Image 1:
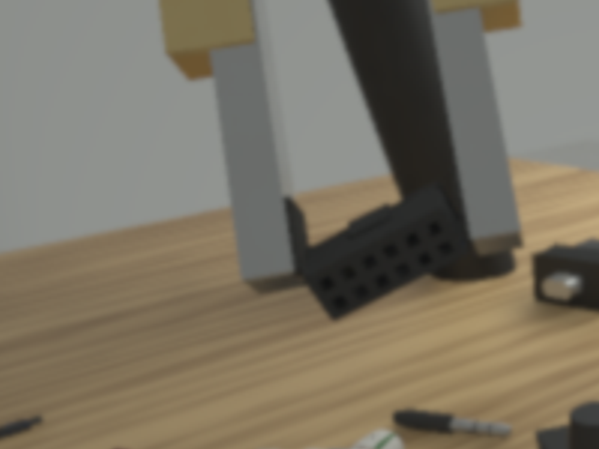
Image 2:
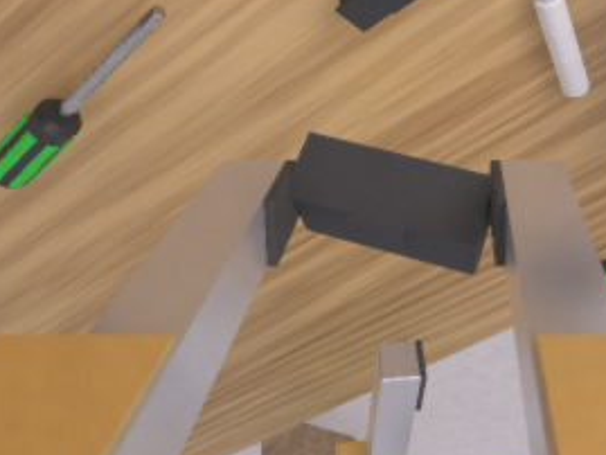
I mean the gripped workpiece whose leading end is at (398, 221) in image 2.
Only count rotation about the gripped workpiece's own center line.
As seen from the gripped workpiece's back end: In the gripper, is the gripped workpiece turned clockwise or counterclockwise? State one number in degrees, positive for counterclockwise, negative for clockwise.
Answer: -16.7

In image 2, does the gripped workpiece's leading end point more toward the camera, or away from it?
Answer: Away

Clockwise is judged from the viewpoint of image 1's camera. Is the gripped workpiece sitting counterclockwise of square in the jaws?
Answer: Yes
